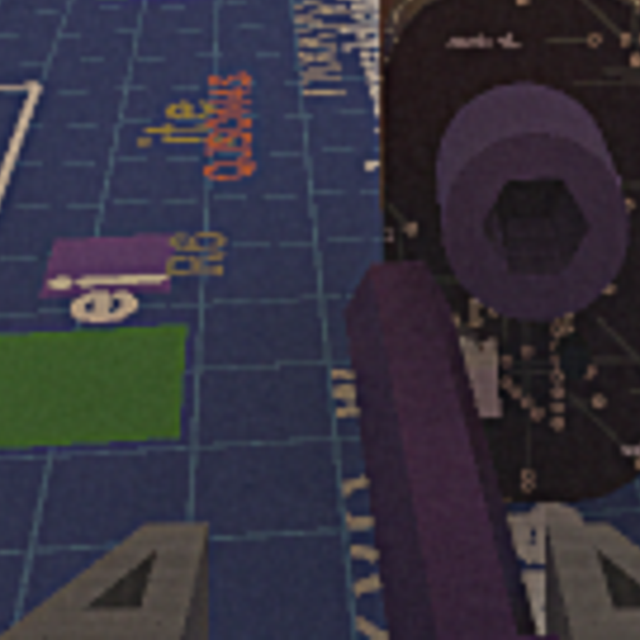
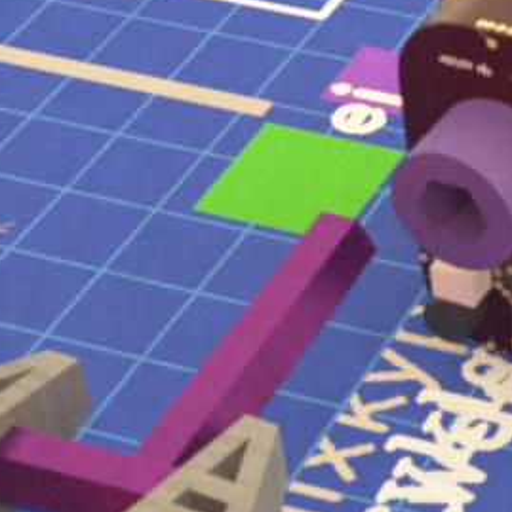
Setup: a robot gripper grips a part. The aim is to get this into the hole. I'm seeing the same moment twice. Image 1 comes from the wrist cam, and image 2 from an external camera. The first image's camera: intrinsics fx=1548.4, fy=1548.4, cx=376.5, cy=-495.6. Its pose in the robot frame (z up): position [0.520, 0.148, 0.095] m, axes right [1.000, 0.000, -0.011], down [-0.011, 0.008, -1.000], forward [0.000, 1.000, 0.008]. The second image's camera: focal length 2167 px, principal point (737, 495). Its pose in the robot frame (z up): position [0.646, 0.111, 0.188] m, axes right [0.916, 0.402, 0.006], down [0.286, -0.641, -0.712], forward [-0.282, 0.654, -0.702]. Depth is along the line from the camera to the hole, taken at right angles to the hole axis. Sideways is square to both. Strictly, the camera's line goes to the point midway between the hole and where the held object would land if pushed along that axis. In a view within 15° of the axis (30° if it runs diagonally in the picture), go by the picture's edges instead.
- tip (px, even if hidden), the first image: (396, 305)
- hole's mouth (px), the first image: (535, 226)
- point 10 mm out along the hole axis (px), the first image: (548, 282)
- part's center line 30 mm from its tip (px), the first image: (443, 536)
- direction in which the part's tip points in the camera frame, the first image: [-0.09, 0.00, 1.00]
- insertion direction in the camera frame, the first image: [0.00, 0.01, 1.00]
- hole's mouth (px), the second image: (452, 213)
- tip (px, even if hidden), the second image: (344, 238)
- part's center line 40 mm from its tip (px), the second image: (180, 457)
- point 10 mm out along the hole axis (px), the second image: (409, 261)
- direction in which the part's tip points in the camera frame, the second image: [0.32, -0.67, 0.67]
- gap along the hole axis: 4.6 mm
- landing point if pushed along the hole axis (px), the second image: (364, 217)
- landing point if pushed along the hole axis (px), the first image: (395, 278)
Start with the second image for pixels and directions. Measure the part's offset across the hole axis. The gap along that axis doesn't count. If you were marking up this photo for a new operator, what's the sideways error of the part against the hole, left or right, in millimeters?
Left, 7.3 mm
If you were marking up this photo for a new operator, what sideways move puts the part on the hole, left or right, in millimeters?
Right, 7.3 mm
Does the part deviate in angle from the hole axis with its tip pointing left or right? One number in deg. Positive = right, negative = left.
-4
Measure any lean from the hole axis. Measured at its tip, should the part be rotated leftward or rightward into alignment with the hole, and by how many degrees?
Rightward, 4°
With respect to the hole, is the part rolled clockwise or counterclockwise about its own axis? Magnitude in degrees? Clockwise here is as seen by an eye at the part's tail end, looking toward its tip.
clockwise, 1°
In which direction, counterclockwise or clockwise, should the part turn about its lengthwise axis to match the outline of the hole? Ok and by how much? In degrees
counterclockwise, 1°
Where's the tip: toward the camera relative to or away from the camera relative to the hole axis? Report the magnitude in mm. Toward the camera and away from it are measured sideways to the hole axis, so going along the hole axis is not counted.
away, 11.0 mm
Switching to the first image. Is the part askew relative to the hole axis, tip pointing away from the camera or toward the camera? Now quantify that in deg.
toward, 1°
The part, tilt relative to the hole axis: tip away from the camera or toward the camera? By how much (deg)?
toward, 1°
